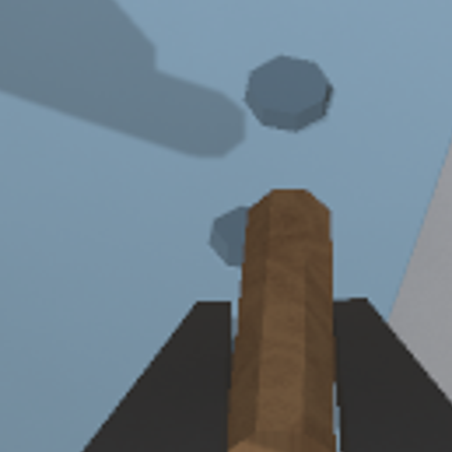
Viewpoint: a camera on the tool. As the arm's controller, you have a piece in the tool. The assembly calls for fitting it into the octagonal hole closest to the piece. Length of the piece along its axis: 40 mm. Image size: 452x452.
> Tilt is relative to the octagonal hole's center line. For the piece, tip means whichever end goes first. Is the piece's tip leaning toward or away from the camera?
It's leaning away from the camera.
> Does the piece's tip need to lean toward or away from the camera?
It needs to lean toward the camera.
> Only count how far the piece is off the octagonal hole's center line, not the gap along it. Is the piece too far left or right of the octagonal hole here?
right
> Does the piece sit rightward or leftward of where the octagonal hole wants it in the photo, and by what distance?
Rightward, 1 mm
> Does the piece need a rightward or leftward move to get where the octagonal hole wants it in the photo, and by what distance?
Leftward, 1 mm
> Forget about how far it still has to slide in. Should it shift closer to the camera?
Yes
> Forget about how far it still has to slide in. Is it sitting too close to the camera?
No
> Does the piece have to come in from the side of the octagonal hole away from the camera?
Yes
